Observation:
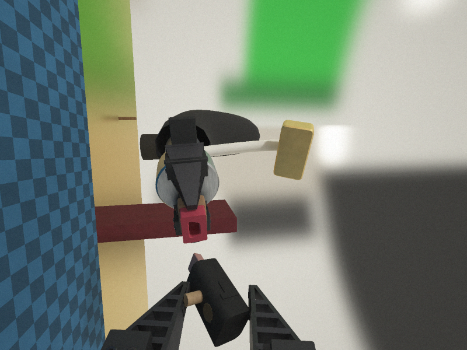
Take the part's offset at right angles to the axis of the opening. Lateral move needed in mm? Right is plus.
2.4 mm
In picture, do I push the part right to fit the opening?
Yes
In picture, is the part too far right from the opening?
No
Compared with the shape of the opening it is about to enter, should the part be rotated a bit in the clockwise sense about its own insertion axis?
No
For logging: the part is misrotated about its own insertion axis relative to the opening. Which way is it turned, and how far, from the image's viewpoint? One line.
clockwise 23 degrees
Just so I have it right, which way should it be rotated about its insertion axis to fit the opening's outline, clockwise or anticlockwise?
Anticlockwise
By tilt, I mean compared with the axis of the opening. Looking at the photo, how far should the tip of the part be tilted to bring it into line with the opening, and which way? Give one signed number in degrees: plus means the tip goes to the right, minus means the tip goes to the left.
18°
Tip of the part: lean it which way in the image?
Right
